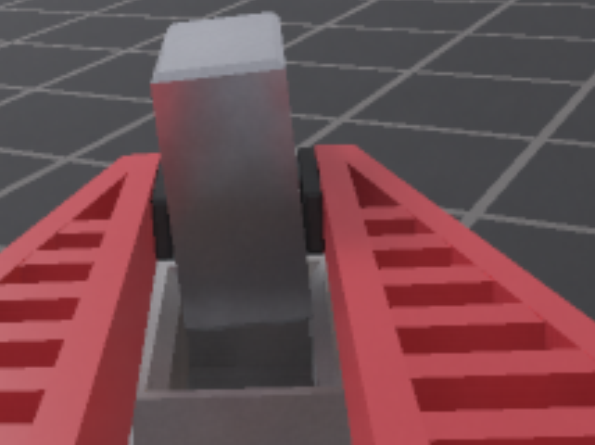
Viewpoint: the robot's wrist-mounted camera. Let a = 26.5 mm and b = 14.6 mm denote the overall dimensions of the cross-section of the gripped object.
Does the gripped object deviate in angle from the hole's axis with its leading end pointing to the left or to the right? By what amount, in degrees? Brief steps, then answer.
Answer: Leading end at x=249, y=280
30 mm back along its center line: x=220, y=46
If it were straight, that would be at x=235, y=45
The difference has a component of 14.8 px to the left
At about 8.48 px/mm, that's 14.8 / 8.48 = 1.7 mm
Its upper end leans asin(1.7 / 30) = 3° that way, so its leading end points to the right
Answer: 3 deg right

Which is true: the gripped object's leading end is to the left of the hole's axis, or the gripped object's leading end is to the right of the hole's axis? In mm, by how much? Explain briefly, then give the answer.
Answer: Leading end at x=249, y=280, hole at x=242, y=318
Gap along the axis ≈ 2.2 mm
Pushed straight in, it lands at x=250, y=296
Its miss has a component of 9.4 px to the right
Scale that way ≈ 8.2 px/mm
Offset = 9.4 / 8.2 = 1.1 mm
Answer: 1.1 mm right

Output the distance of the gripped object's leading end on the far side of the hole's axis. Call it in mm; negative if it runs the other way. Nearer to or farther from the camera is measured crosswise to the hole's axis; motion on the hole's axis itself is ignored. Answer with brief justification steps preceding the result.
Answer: Leading end at x=249, y=280, hole at x=242, y=318
Gap along the axis ≈ 2.2 mm
Pushed straight in, it lands at x=250, y=296
Its miss has a component of 22.1 px further from the camera
Scale that way ≈ 3.68 px/mm
Offset = 22.1 / 3.68 = 6.0 mm
Answer: 6.0
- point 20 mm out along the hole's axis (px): x=232, y=160
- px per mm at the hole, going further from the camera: 3.8
